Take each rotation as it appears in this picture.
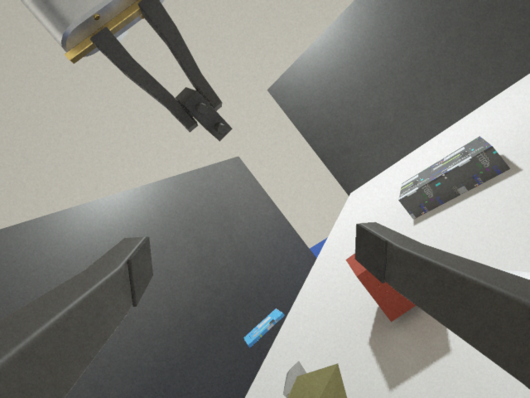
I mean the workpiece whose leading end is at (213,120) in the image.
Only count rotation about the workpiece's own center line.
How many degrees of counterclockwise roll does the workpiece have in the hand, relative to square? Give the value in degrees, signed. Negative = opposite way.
7.0
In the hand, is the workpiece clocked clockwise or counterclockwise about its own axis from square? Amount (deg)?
7.0 deg counterclockwise
